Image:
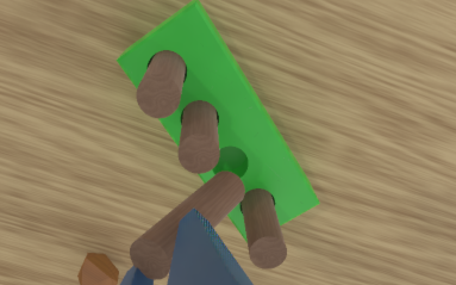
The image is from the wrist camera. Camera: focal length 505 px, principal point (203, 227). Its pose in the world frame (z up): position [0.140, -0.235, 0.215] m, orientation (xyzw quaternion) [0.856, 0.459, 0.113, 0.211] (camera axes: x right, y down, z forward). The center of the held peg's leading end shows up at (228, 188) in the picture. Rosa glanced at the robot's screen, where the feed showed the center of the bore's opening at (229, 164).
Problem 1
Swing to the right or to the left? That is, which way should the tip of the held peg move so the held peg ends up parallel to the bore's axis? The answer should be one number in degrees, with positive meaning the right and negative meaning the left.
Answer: -27.2
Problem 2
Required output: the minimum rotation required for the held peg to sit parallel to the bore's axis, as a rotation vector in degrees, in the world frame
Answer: [-24, 13, 0]
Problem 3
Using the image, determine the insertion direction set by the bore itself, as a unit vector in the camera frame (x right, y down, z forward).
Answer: [0.00, -0.46, 0.89]
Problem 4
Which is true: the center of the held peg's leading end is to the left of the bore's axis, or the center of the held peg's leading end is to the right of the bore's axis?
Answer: left
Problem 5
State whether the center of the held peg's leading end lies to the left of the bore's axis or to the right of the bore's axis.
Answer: left
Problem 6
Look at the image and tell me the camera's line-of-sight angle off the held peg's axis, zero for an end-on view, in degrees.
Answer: 34.4°
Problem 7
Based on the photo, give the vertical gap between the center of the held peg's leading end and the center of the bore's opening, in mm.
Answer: 24 mm
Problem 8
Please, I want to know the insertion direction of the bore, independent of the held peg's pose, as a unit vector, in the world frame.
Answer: [0.00, 0.00, -1.00]
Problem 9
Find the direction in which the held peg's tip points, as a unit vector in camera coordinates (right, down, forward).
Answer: [0.46, -0.44, 0.77]
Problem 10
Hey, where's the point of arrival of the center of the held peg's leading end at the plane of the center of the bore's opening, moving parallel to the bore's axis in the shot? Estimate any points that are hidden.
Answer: (225, 164)
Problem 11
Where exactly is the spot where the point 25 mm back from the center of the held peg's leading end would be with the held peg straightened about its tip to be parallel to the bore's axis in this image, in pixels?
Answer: (231, 220)
